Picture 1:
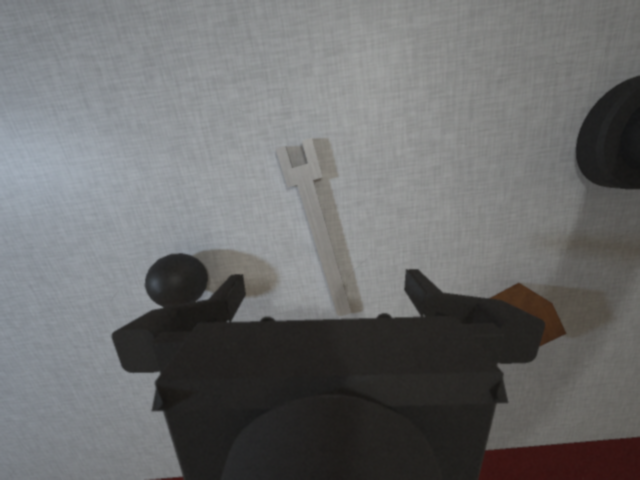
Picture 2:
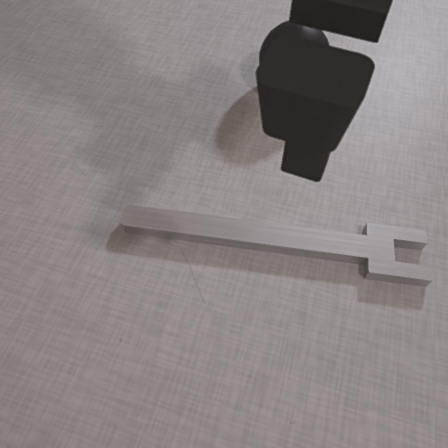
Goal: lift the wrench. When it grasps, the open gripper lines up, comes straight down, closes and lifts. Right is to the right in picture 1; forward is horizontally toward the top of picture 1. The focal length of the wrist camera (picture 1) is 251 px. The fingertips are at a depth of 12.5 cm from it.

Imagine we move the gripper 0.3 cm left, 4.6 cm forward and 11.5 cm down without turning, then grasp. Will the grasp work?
Yes.

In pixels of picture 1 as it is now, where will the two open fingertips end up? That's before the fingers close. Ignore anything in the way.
(273, 175) and (364, 172)

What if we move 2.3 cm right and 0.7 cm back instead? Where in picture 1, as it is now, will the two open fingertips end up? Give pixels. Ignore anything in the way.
(291, 297) and (449, 292)

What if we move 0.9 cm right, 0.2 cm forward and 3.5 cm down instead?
(275, 255) and (401, 251)

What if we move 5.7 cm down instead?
(267, 246) and (379, 243)

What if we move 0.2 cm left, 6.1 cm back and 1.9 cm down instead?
(258, 355) and (381, 351)
